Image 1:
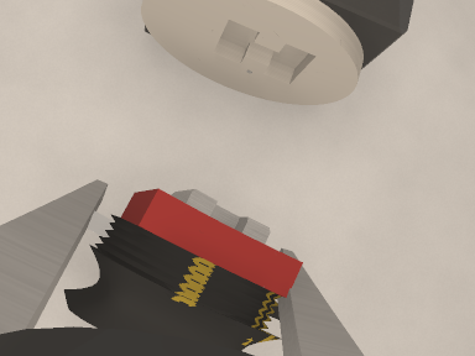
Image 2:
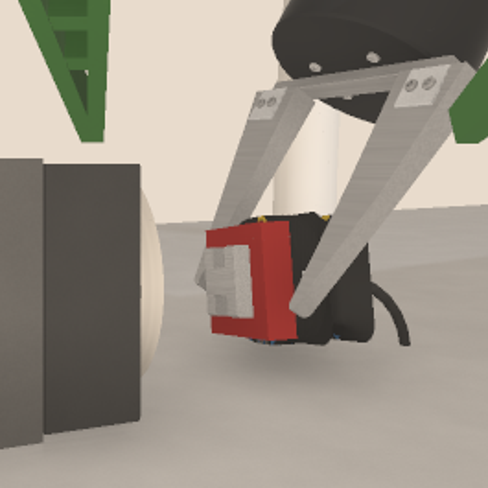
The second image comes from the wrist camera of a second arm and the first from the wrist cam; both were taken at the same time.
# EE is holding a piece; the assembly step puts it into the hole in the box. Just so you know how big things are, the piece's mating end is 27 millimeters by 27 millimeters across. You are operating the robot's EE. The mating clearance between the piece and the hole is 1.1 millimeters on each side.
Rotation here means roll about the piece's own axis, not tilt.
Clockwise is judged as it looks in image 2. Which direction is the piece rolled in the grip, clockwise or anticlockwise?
anticlockwise
